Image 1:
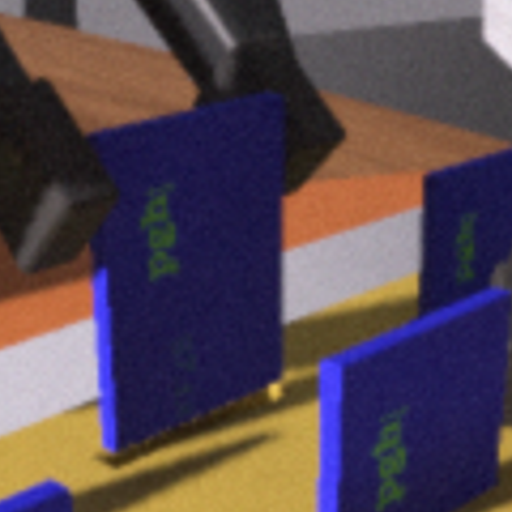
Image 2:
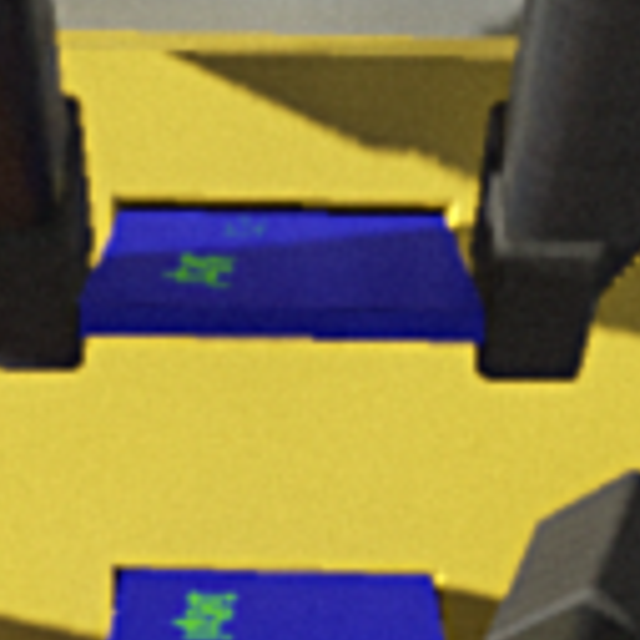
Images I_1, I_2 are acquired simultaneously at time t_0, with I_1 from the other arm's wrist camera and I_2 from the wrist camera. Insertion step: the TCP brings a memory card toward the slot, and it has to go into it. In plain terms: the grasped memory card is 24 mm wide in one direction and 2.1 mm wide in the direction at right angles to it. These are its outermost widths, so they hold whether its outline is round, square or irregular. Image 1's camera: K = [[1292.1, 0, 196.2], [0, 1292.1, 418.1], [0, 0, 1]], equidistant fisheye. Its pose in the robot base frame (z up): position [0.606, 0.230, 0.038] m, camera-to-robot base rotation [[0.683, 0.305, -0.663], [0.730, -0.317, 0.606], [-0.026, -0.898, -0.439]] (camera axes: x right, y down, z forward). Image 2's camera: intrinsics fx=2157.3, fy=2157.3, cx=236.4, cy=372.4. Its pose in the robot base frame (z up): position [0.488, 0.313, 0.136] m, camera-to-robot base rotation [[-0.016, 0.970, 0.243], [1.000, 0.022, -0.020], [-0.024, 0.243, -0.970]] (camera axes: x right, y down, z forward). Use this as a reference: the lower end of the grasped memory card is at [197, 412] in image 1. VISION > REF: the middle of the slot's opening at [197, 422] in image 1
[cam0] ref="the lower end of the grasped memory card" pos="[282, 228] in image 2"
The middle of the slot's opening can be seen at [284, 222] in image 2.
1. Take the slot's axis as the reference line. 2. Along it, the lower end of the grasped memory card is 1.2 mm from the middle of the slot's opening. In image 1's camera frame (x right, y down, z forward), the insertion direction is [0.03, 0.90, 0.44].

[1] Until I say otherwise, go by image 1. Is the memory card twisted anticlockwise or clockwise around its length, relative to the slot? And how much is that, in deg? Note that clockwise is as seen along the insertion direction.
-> 0°
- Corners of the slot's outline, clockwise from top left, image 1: [97, 457], [269, 382], [288, 390], [116, 466]
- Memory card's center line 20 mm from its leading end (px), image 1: [192, 230]
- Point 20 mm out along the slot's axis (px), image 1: [192, 241]
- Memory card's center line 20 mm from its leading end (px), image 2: [281, 283]
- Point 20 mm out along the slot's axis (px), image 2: [283, 276]
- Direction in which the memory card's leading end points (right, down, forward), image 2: [0.02, -0.24, 0.97]
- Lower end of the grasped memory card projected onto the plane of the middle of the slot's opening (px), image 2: [282, 225]
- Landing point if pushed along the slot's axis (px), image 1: [197, 423]
